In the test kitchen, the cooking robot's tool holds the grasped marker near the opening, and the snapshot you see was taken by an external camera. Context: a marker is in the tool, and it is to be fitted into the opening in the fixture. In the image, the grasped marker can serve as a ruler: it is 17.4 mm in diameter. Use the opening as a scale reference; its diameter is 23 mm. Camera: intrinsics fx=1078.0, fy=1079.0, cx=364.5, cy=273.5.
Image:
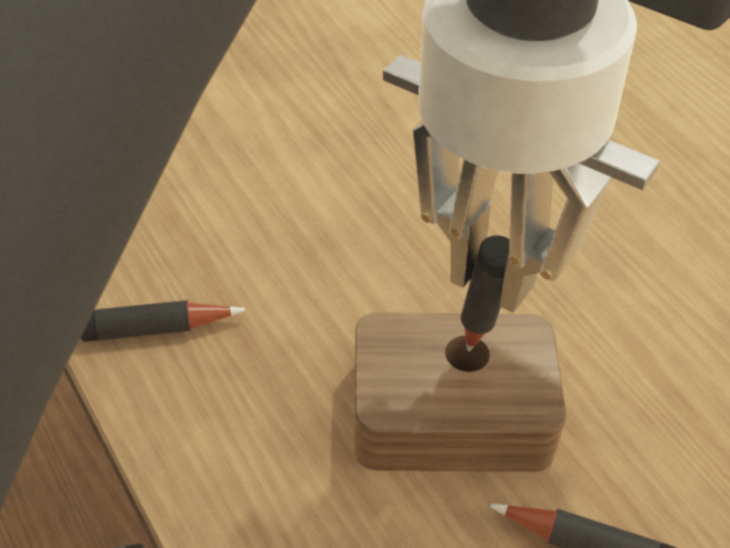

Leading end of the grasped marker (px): (468, 349)
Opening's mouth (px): (467, 353)
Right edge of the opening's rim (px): (489, 357)
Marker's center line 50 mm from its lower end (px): (484, 297)
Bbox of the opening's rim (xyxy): [445, 335, 489, 371]
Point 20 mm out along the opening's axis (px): (471, 329)
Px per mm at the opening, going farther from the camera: 1.6
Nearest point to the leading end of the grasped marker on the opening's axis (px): (467, 352)
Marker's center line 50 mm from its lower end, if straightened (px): (478, 287)
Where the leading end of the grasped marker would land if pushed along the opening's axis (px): (468, 351)
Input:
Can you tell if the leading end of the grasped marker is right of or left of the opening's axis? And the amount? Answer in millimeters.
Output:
0 mm
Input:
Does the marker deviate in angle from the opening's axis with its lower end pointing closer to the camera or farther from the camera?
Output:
Farther
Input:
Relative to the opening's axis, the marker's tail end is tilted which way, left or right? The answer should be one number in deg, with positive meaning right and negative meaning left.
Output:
4
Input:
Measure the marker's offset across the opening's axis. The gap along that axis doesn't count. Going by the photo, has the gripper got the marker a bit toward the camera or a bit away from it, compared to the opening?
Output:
A bit away from the camera, 2 mm.
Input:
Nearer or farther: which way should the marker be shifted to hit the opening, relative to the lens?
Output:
Nearer
